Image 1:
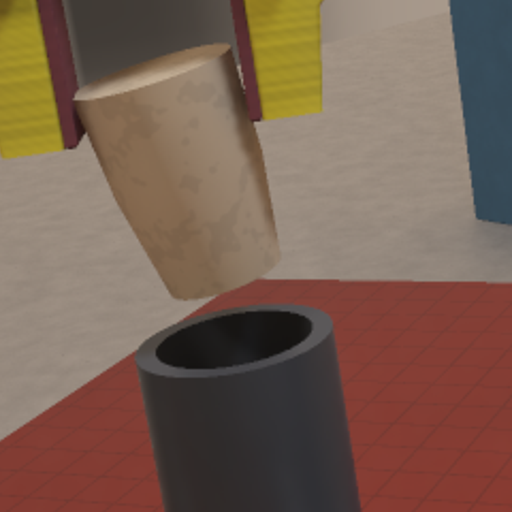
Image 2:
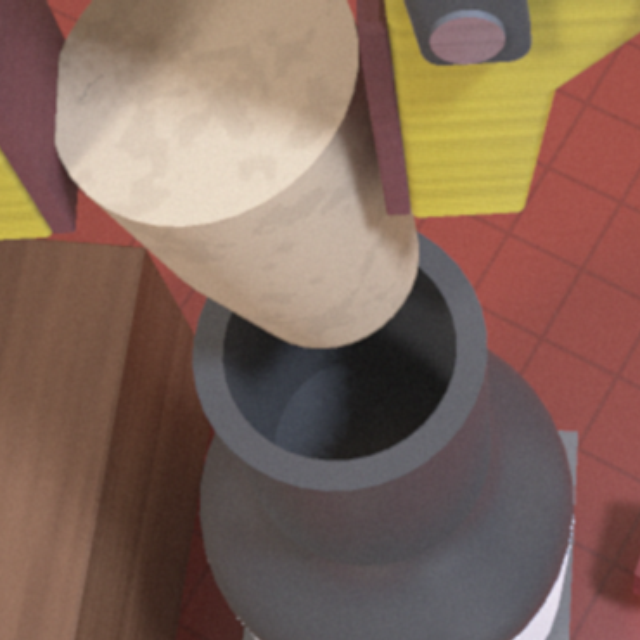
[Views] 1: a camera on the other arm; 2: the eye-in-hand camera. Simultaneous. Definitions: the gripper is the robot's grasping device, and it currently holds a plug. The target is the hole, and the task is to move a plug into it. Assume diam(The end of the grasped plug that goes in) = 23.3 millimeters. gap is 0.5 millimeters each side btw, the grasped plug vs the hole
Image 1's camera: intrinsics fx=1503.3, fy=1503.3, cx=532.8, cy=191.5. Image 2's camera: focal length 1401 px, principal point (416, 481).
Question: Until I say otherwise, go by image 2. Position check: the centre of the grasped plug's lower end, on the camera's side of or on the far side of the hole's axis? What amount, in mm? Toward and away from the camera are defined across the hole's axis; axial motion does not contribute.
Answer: Far side, 5.5 mm

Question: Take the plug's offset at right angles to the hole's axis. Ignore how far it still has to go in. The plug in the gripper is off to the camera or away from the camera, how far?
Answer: Away from the camera, 5.5 mm.

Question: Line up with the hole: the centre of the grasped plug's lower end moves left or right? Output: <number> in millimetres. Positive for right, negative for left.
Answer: -1.5

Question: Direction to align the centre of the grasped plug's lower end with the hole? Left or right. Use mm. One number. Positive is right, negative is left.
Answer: -1.5

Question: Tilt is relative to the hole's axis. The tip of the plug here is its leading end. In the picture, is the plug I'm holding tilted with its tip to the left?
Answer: No
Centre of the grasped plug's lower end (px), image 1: (226, 274)
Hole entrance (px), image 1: (234, 338)
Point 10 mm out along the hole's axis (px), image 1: (224, 277)
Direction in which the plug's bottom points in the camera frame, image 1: [0.27, 0.92, 0.29]
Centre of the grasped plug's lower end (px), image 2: (329, 261)
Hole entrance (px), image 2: (339, 348)
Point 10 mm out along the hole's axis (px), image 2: (327, 310)
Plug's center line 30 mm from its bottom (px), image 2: (219, 103)
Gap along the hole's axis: 8.7 mm
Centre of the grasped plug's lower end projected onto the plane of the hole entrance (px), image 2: (339, 297)
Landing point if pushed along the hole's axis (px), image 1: (234, 326)
